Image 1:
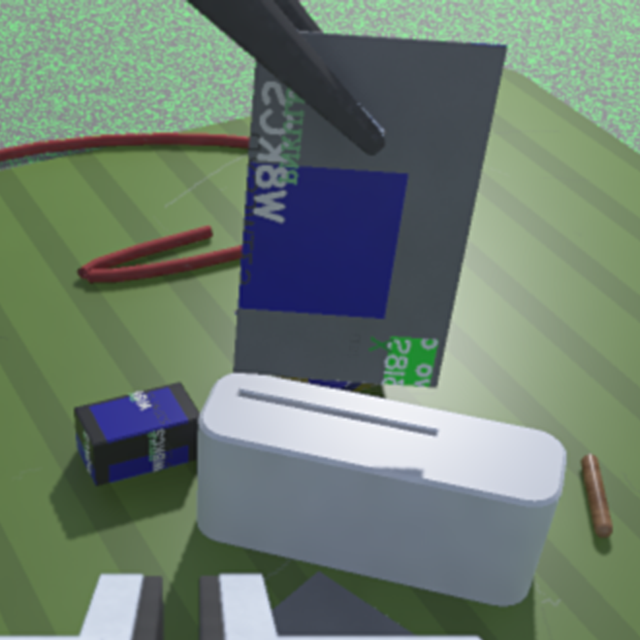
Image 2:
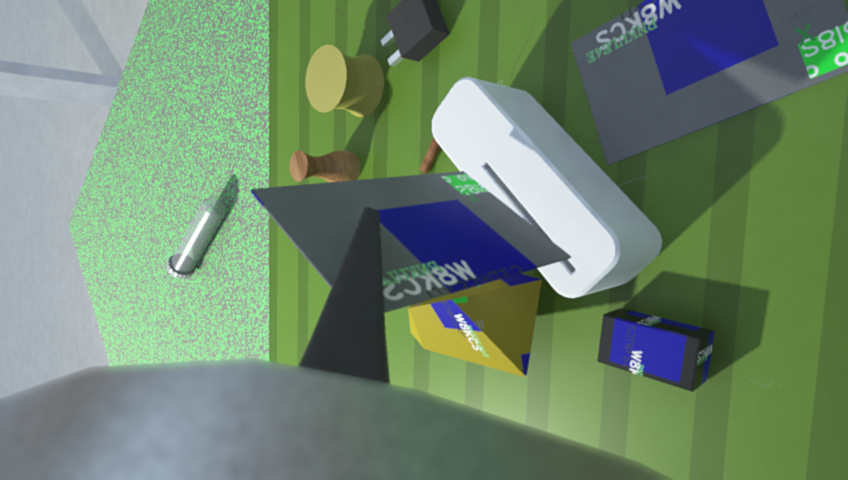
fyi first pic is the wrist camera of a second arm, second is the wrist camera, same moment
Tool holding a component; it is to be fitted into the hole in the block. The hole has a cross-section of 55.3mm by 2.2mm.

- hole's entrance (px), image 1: [336, 412]
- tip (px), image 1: [334, 380]
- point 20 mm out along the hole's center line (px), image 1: [343, 353]
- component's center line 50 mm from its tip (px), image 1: [359, 197]
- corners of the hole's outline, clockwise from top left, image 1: [240, 390], [436, 430], [435, 435], [238, 395]
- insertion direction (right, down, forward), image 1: [-0.01, 0.68, 0.73]
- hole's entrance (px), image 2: [526, 214]
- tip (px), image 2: [513, 211]
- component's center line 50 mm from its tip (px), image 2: [406, 229]
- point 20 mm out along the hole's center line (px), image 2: [495, 216]
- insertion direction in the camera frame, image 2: [0.67, -0.06, 0.74]
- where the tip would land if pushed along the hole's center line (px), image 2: [533, 210]
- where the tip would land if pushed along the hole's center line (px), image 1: [329, 418]
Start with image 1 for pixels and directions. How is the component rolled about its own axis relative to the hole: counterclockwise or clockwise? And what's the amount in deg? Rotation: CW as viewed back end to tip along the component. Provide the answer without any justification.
counterclockwise, 13°
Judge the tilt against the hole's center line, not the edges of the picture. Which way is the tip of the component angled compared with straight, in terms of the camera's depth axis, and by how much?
Toward the camera, 7°
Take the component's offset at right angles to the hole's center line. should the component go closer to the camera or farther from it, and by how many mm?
farther from the camera, 3.1 mm
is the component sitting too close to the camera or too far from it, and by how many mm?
too close to the camera, 3.1 mm
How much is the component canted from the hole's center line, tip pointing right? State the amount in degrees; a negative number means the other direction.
-1
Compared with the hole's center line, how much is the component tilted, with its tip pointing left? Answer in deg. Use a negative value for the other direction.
1
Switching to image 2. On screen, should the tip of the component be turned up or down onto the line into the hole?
down
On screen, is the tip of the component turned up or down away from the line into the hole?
up
